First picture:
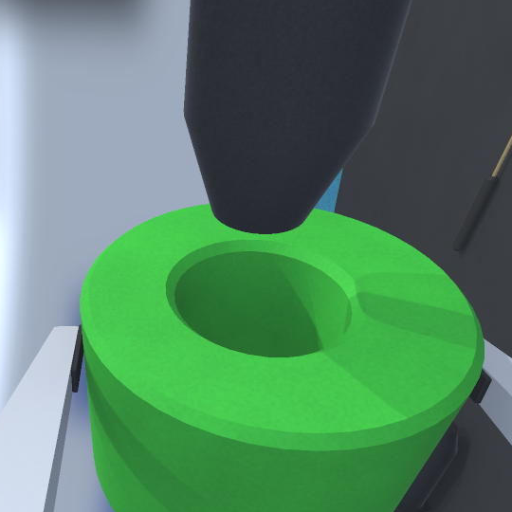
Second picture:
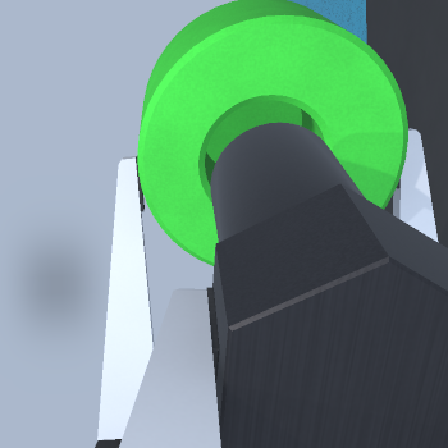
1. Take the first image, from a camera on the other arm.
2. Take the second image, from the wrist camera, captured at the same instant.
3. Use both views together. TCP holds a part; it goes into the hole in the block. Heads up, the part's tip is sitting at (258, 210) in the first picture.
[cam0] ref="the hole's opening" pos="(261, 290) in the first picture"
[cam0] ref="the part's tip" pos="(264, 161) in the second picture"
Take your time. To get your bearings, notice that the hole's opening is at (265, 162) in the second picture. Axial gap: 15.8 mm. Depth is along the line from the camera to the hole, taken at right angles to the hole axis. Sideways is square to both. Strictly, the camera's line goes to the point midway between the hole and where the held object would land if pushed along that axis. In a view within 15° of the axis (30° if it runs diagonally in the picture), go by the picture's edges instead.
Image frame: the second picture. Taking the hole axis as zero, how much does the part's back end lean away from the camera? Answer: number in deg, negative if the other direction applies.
0
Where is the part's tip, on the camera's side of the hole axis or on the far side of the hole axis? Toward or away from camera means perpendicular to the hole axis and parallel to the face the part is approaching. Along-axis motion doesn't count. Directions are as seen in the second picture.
camera's side
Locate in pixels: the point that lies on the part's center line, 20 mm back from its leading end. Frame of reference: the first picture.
(276, 104)
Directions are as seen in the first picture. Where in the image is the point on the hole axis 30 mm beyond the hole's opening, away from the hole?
(290, 150)
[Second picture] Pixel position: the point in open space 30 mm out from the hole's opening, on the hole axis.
(279, 197)
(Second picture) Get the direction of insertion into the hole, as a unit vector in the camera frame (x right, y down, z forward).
[0.09, -0.47, 0.88]
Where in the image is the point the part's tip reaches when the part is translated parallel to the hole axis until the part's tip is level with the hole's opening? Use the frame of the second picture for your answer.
(257, 145)
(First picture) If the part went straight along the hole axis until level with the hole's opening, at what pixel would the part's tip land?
(246, 275)
